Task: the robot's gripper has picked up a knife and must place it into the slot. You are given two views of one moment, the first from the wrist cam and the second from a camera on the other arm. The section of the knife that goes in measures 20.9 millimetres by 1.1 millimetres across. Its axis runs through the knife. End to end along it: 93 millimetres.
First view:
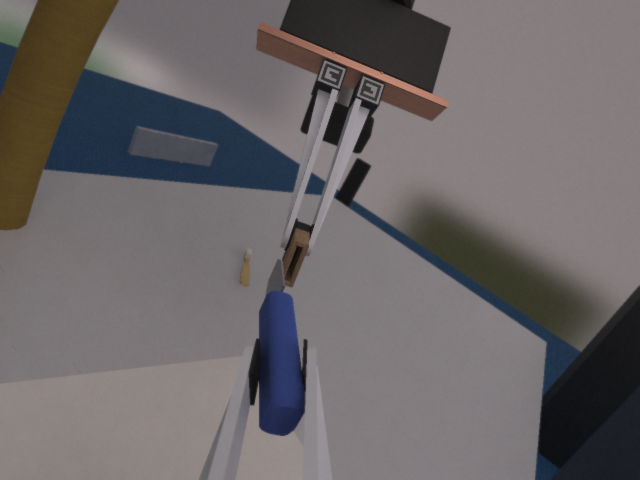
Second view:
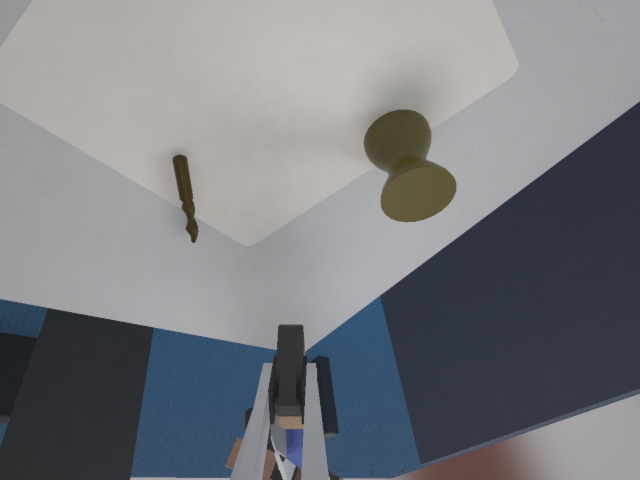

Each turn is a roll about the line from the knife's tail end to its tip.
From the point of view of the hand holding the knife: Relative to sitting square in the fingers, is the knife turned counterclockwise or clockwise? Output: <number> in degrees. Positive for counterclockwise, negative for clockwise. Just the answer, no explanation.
-22
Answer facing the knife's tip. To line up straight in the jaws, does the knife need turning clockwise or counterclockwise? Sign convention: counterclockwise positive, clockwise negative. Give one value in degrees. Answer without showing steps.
-22
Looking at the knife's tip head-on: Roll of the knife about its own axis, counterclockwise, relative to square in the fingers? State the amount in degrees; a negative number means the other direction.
22
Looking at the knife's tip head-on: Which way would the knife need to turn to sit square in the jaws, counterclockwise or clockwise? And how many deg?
22° clockwise
